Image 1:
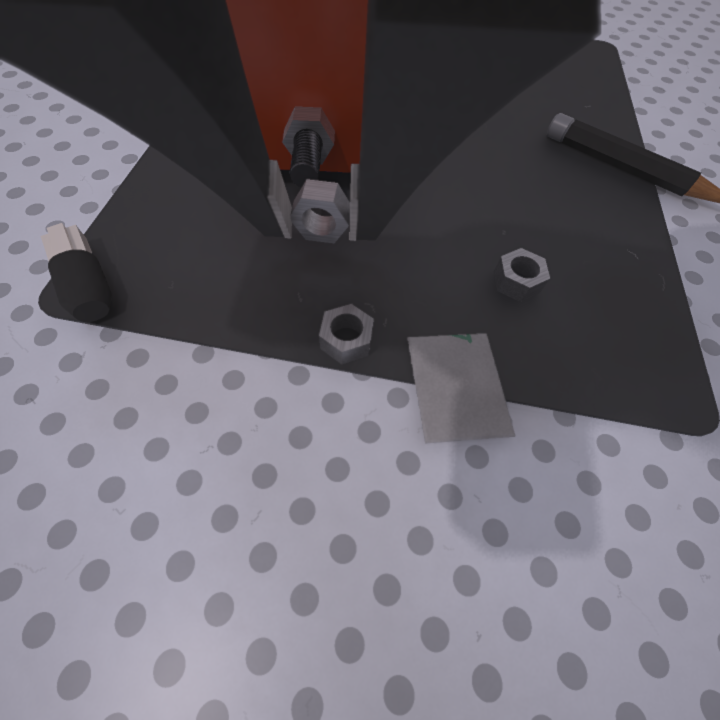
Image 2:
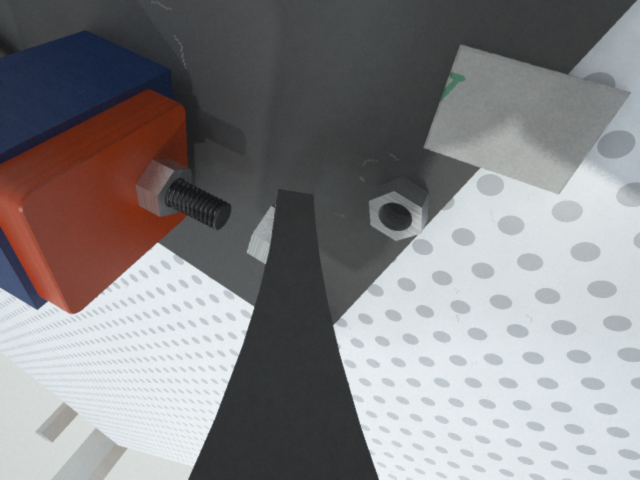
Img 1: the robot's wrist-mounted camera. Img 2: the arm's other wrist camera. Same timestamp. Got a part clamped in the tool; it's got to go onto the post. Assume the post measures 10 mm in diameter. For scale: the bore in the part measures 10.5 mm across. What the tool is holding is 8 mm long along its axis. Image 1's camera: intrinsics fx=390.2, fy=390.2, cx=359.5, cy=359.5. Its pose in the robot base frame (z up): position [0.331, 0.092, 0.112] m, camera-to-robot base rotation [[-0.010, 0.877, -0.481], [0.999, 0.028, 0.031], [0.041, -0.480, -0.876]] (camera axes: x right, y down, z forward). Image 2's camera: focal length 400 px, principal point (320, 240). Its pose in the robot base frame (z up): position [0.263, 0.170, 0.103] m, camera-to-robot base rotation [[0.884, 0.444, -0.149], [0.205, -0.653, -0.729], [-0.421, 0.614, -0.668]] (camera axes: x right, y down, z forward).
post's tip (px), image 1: (304, 176)
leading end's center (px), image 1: (323, 203)
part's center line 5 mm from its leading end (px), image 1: (320, 214)
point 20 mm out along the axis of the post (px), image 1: (299, 218)
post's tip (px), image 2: (223, 217)
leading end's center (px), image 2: (263, 226)
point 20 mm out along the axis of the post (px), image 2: (278, 245)
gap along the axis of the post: 15.1 mm
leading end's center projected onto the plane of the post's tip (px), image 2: (220, 204)
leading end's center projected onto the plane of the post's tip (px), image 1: (326, 171)
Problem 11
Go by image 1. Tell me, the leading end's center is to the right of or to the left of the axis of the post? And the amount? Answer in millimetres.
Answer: right, 7.0 mm
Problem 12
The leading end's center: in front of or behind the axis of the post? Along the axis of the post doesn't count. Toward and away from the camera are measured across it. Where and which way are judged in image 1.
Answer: in front
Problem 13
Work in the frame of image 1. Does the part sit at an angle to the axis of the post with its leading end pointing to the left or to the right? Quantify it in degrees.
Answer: right, 6.7°
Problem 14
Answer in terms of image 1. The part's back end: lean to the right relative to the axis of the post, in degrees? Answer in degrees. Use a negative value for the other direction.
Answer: -6.7
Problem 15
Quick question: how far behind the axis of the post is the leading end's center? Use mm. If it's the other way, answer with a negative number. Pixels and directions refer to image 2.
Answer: -7.0
